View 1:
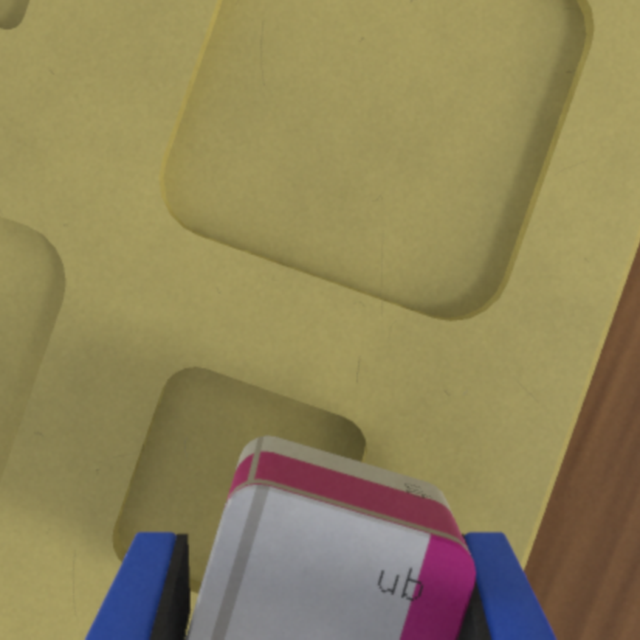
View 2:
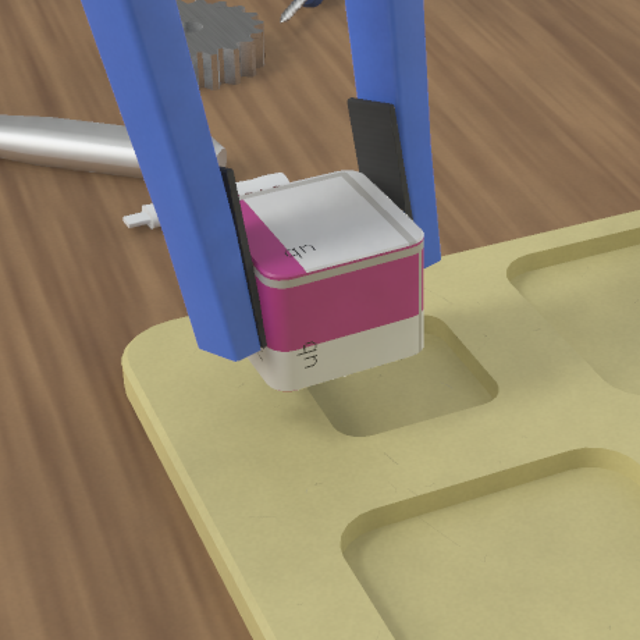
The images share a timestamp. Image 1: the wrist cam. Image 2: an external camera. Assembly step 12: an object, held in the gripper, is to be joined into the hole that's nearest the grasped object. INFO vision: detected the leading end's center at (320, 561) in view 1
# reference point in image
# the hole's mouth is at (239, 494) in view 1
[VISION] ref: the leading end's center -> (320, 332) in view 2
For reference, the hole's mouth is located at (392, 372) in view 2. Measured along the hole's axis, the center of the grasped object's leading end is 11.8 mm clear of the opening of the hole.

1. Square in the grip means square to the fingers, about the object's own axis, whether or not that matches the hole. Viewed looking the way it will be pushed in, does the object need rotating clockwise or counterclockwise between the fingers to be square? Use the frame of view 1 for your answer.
counterclockwise
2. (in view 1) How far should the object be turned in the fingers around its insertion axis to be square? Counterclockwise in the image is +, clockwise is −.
17°
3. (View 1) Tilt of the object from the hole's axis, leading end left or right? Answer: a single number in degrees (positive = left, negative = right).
0
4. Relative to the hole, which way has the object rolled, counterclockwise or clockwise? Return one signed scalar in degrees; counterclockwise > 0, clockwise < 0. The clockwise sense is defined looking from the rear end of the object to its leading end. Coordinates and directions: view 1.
3
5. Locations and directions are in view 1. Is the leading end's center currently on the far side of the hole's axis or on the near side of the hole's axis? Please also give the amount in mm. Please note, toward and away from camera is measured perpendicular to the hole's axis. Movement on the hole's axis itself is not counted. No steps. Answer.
4 mm to the far side
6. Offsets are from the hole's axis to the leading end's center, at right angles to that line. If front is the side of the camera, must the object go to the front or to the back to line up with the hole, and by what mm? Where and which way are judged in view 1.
To the front, 4 mm.
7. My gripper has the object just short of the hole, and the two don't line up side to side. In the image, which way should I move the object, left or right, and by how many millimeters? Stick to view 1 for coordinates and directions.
Left, 13 mm
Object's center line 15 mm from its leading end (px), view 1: (321, 608)
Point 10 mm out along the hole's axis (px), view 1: (233, 516)
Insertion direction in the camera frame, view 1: [0.00, -0.01, 1.00]
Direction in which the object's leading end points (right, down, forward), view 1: [0.00, -0.01, 1.00]
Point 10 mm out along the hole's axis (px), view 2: (391, 327)
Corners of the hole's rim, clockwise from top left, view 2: (279, 348), (433, 309), (509, 397), (344, 443)
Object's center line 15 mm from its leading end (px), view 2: (317, 260)
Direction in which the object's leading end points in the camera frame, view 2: [-0.02, 0.87, 0.49]
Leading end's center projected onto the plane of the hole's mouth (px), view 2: (322, 386)
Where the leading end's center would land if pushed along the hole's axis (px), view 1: (320, 532)
